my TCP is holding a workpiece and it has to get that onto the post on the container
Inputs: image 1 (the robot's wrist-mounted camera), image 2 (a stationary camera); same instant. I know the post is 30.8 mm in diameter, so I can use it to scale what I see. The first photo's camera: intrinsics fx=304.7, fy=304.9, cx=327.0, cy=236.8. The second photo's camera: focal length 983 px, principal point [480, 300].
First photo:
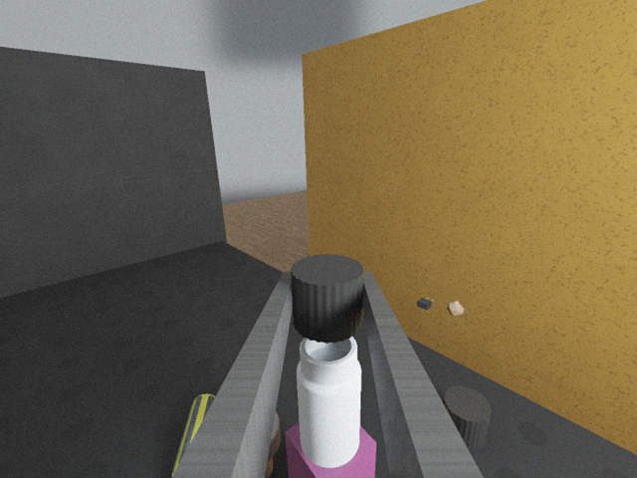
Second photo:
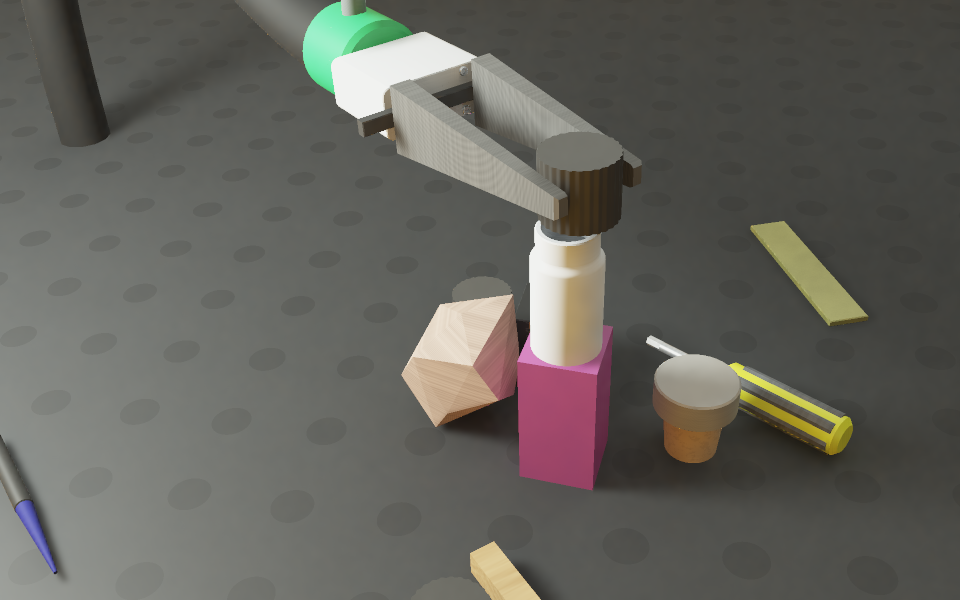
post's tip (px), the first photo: [328, 344]
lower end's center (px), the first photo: [327, 320]
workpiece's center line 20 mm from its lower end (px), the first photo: [327, 288]
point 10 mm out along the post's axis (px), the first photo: [328, 329]
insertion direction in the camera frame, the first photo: [0.01, 0.94, 0.33]
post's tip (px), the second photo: [567, 227]
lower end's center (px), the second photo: [579, 214]
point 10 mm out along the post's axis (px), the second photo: [568, 208]
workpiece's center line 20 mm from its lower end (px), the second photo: [579, 175]
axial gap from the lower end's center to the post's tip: 10 mm
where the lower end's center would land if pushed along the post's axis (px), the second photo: [578, 233]
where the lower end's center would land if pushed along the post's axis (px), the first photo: [327, 336]
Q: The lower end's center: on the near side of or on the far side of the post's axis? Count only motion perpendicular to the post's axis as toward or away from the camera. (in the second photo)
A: near side
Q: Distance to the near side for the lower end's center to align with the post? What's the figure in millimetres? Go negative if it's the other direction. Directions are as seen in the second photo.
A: -5
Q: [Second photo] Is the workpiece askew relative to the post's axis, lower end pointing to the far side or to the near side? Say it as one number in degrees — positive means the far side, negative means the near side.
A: 0
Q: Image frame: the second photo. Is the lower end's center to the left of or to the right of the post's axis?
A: right
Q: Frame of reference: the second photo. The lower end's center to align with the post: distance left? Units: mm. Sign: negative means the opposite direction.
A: 5
